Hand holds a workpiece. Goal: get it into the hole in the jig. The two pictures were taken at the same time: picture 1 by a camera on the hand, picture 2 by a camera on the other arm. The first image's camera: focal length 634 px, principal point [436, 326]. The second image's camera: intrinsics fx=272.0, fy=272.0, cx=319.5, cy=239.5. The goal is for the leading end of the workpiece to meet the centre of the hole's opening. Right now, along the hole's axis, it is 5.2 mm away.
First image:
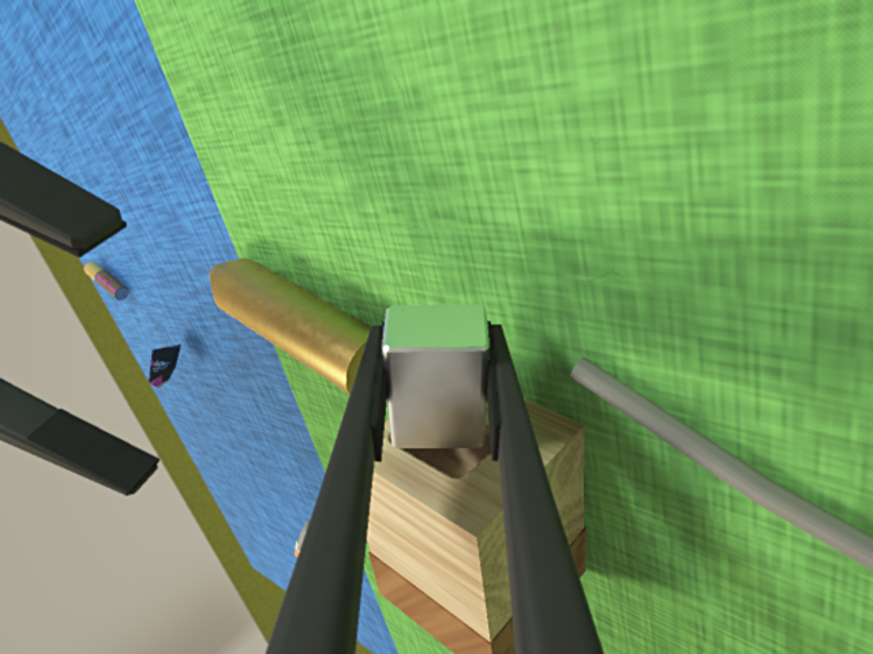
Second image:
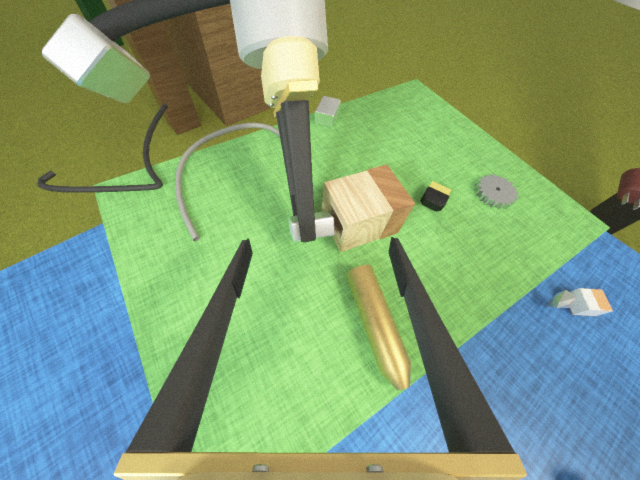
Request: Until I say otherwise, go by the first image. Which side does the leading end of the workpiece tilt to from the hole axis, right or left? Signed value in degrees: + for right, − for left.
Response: -5
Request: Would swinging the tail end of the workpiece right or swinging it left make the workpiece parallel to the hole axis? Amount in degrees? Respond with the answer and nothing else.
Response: left, 5°
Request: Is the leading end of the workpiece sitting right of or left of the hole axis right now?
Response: left
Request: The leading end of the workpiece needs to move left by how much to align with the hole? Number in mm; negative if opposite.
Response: -1.4
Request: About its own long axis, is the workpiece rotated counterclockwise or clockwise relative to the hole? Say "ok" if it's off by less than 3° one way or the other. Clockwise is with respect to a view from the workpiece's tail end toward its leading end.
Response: counterclockwise
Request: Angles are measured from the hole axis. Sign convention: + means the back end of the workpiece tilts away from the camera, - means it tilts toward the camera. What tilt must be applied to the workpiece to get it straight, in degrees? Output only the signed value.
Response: +8
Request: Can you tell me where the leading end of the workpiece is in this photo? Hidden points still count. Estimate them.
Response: [438, 425]
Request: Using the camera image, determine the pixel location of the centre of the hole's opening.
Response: [444, 437]
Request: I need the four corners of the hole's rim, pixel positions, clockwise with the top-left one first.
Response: [390, 437], [432, 403], [501, 437], [458, 476]
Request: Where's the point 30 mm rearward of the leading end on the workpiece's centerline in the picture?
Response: [436, 350]
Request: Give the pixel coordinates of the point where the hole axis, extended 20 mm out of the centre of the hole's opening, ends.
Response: [436, 385]
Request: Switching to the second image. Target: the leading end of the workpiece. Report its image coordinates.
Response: [330, 222]
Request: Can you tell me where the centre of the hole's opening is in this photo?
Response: [335, 221]
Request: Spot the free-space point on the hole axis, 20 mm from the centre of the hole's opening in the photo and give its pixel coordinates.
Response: [316, 227]
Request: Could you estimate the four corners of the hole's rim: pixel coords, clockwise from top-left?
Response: [330, 204], [342, 227], [339, 237], [328, 216]
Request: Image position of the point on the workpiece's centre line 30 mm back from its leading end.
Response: [300, 227]
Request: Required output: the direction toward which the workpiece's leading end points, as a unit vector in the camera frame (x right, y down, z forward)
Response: [0.97, -0.16, 0.19]
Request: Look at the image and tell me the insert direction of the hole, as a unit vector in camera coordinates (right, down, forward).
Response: [0.92, -0.30, 0.24]
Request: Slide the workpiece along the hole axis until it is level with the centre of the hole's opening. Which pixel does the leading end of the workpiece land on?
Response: [335, 221]
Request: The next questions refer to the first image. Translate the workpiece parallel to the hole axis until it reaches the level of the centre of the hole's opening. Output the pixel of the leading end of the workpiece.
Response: [440, 438]
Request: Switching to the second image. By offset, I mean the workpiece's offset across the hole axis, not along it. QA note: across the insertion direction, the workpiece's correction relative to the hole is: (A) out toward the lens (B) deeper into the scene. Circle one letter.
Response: B
